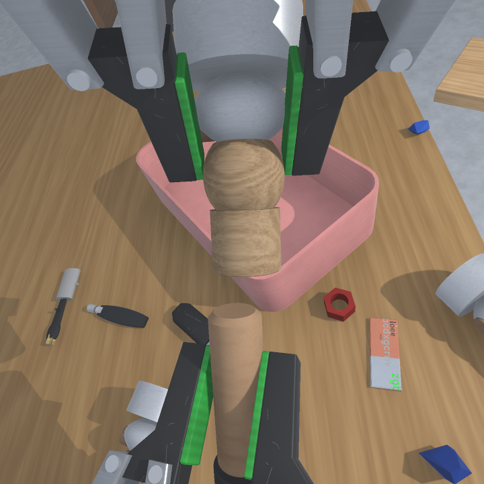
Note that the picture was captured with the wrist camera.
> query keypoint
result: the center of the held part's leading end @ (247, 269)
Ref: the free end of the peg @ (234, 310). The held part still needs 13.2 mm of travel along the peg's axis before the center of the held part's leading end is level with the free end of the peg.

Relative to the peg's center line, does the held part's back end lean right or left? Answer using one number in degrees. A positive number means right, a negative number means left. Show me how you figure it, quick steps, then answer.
Leading end at (247, 269)
50 mm back along its center line: (241, 111)
If it were straight, that would be at (239, 109)
The difference has a component of 2.0 px right
At about 3.26 px/mm, that's 2.0 / 3.26 = 0.6 mm
Its back end leans asin(0.6 / 50) = 1° that way, so its leading end points left
Final answer: 1

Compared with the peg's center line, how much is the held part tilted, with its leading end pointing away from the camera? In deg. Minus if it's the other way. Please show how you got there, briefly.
Leading end at (247, 269)
50 mm back along its center line: (241, 111)
If it were straight, that would be at (239, 109)
The difference has a component of 1.4 px farther from the camera
At about 0.59 px/mm, that's 1.4 / 0.59 = 2.4 mm
Its back end leans asin(2.4 / 50) = 3° that way, so its leading end points closer to the camera
Final answer: -3

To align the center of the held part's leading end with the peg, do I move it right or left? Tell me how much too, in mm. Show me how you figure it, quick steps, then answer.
Leading end at (247, 269), peg at (234, 310)
Gap along the axis ≈ 13.2 mm
Pushed straight on, it lands at (248, 307)
Its miss has a component of 14.5 px right
Scale that way ≈ 3.01 px/mm
Offset = 14.5 / 3.01 = 4.8 mm
Final answer: 4.8 mm left
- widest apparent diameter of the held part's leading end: 68 px
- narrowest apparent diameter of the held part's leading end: 14 px
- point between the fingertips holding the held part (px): (243, 164)
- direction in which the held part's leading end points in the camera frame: [0.04, 0.99, 0.13]
